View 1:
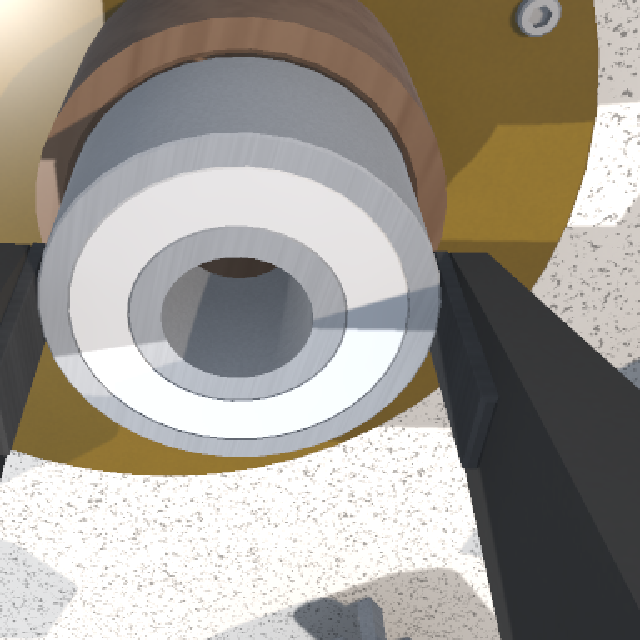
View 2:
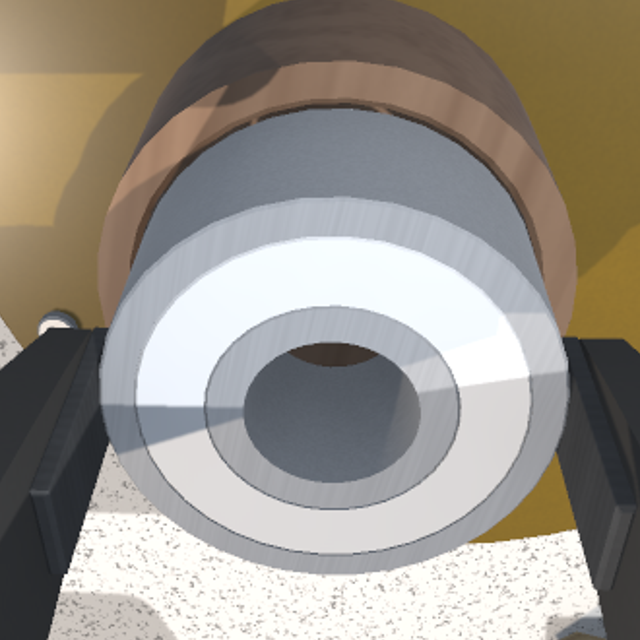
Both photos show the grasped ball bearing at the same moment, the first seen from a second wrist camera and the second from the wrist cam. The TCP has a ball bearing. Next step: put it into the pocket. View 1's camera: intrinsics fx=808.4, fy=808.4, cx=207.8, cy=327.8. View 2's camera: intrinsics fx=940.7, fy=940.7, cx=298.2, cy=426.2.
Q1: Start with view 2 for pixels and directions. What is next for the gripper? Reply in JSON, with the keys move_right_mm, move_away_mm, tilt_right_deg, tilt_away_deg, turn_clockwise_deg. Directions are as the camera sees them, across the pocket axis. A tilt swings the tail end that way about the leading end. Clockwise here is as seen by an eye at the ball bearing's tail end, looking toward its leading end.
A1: {"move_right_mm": 0.0, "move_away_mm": -0.1, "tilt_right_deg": 0, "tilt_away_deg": 0, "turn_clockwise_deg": 0}

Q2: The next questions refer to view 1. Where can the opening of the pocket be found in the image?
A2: (238, 224)

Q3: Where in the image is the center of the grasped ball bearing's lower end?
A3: (238, 225)

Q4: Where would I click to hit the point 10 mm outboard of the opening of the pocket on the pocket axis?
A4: (237, 266)

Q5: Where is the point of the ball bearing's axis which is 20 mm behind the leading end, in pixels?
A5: (236, 315)

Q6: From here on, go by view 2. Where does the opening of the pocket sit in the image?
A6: (334, 303)

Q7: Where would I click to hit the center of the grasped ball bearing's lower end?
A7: (334, 305)

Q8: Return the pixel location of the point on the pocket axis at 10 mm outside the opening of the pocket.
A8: (333, 351)

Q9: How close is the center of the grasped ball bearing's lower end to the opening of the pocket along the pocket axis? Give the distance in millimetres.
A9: 0.2 mm

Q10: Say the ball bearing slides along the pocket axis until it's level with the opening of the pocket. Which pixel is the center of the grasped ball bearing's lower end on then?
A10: (334, 304)

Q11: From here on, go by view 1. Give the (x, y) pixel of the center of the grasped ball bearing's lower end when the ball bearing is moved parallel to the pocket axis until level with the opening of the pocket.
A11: (238, 224)

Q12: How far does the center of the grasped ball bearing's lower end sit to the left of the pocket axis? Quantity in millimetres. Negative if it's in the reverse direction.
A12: 0.0

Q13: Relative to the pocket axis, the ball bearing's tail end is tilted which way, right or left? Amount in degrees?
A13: right, 0.1°
